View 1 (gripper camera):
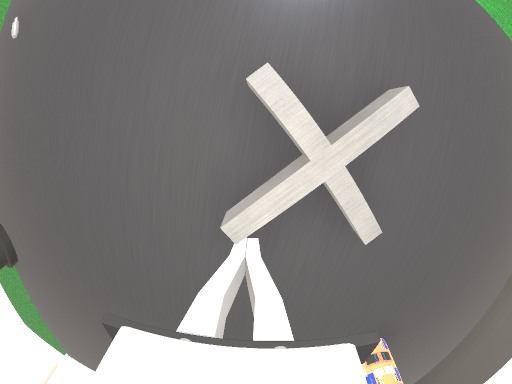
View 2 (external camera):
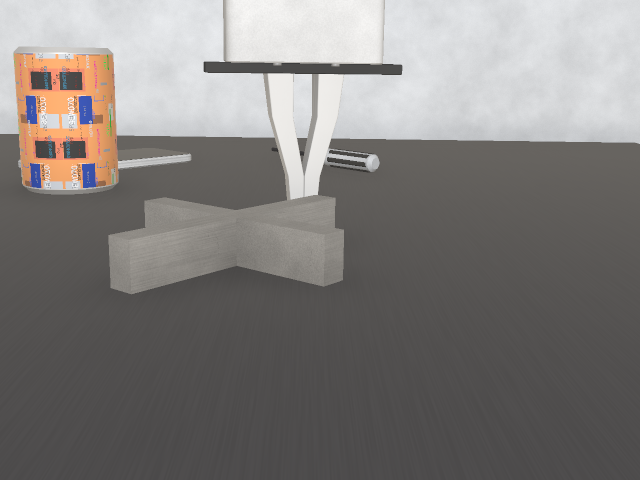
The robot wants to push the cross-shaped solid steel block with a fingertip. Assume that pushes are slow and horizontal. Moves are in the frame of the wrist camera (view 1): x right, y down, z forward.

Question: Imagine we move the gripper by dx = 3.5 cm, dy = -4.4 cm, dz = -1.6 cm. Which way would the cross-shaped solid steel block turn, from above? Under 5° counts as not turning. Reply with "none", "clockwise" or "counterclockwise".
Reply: clockwise
